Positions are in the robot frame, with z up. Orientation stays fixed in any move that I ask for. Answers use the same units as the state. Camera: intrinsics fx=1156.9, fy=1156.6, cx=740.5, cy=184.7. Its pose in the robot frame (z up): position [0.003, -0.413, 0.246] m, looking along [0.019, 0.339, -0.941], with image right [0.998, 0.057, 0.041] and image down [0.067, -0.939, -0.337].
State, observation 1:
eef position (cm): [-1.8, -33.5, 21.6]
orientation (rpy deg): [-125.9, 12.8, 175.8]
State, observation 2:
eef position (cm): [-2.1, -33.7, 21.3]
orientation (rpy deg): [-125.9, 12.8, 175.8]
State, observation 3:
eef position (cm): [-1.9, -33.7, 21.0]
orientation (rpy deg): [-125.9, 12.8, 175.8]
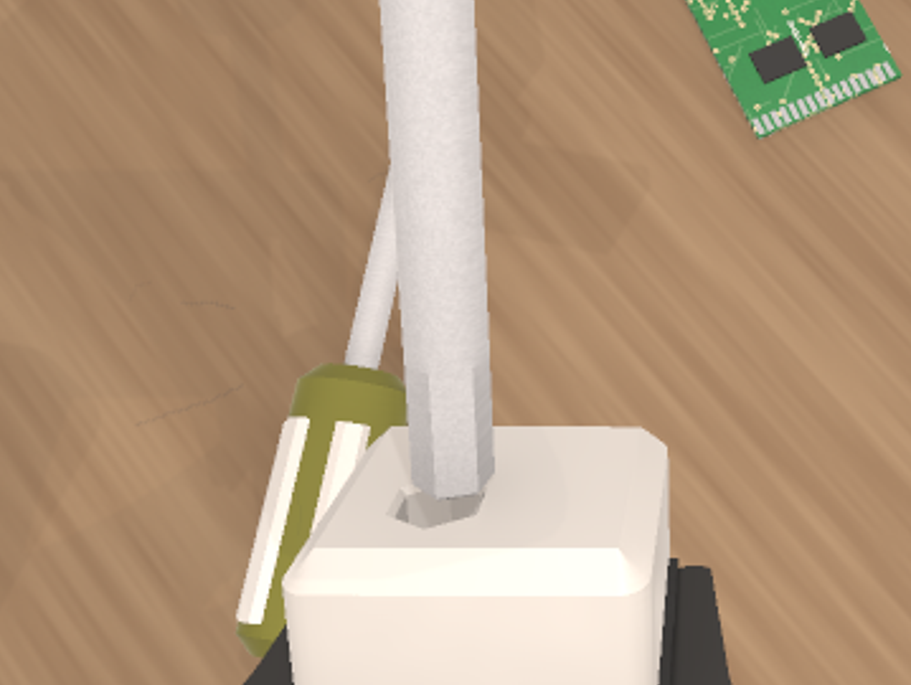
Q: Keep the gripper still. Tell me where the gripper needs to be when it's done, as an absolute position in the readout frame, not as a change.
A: [-1.9, -33.7, 21.0]

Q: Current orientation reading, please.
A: [-125.9, 12.8, 175.8]

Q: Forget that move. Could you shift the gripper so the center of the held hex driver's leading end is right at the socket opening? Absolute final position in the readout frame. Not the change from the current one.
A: [-2.0, -33.8, 21.2]
